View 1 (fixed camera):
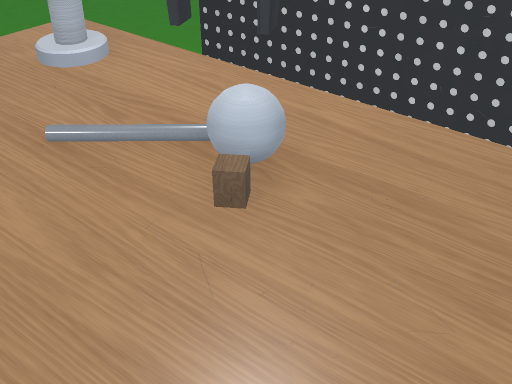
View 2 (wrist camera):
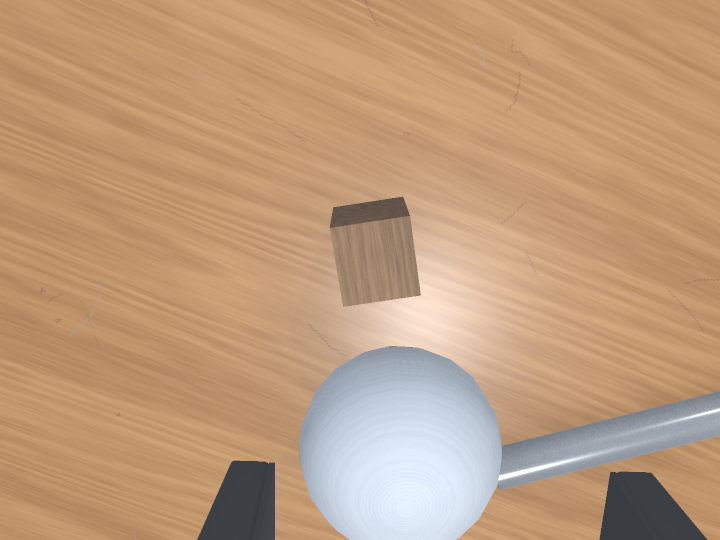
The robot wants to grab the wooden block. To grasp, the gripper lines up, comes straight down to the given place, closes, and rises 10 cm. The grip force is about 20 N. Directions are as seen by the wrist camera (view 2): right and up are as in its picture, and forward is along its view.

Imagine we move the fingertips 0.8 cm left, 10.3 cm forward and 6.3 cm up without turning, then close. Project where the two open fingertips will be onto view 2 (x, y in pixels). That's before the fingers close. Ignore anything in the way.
(290, 214) and (467, 220)

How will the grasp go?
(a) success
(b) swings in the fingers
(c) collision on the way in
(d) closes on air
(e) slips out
a
